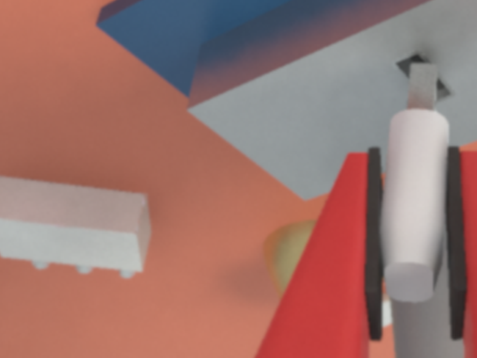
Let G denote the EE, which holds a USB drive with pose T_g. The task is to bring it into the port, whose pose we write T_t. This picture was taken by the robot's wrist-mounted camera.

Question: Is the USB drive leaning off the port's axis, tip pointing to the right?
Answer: yes

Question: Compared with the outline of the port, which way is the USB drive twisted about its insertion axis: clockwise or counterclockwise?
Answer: It's twisted clockwise.

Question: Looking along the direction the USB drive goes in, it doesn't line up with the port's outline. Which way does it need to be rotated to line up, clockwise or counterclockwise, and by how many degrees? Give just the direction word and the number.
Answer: counterclockwise 31

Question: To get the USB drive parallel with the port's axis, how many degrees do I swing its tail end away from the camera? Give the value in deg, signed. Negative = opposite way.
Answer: 1

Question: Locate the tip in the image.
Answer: [423, 86]

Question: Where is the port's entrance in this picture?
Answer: [424, 78]

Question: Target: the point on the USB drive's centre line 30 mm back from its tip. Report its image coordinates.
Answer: [413, 228]

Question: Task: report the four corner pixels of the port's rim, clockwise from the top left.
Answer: [394, 62], [417, 53], [452, 94], [430, 102]

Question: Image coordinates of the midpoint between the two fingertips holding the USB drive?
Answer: [414, 176]

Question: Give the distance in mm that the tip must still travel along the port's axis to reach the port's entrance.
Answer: 1.9 mm

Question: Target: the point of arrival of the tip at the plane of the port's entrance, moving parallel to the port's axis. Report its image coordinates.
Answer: [423, 78]

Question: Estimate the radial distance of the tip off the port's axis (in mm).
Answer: 0.1 mm

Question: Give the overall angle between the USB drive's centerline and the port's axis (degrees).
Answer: 3 degrees
